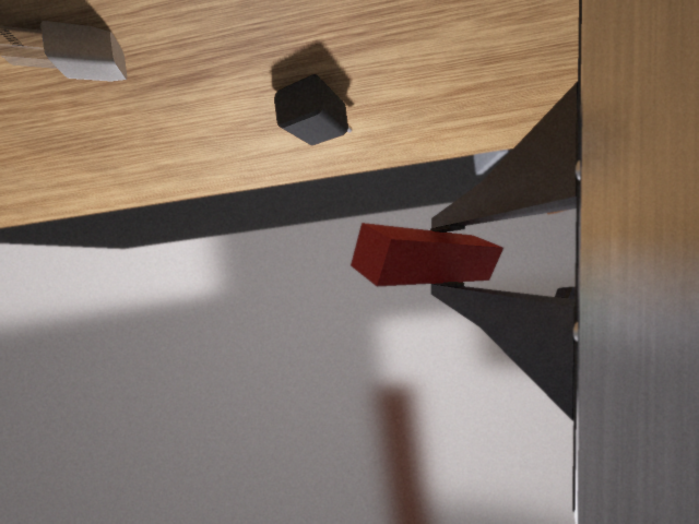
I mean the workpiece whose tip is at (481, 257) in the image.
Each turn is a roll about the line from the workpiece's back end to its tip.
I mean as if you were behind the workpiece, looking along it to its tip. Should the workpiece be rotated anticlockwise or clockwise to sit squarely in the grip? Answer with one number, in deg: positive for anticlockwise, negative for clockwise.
24
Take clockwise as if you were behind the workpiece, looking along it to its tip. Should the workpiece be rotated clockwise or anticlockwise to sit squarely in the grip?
Anticlockwise
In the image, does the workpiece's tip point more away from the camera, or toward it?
Away
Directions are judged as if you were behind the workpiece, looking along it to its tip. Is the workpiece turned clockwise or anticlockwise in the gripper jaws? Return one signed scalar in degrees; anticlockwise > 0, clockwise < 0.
-24
